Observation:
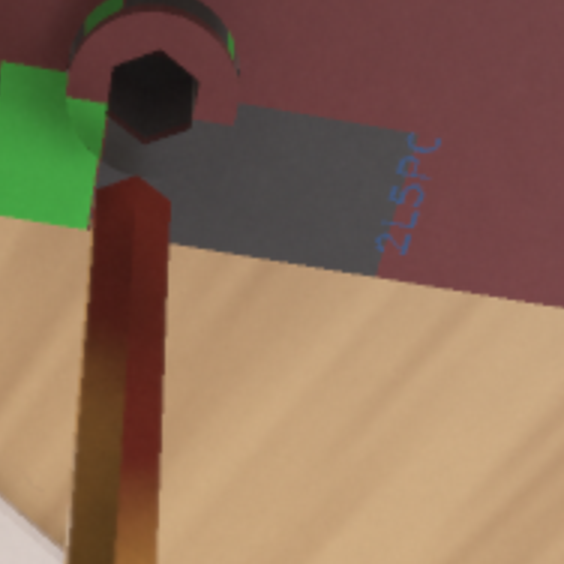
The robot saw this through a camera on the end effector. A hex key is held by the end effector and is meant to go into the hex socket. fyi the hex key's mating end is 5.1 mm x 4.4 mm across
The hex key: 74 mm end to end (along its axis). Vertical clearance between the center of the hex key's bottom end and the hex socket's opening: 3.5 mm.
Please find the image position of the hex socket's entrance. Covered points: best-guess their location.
[152, 98]
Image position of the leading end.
[130, 211]
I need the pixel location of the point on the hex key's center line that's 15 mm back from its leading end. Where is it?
[121, 370]
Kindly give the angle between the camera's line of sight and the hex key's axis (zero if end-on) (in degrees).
33
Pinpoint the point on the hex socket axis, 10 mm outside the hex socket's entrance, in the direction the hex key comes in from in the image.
[147, 197]
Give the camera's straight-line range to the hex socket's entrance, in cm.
11.7 cm
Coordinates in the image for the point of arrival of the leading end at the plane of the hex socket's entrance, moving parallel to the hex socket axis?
[132, 177]
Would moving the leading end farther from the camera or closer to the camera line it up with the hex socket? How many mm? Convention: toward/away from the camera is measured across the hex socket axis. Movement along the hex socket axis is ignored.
5.1 mm closer
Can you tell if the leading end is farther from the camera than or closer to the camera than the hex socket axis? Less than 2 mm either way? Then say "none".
farther
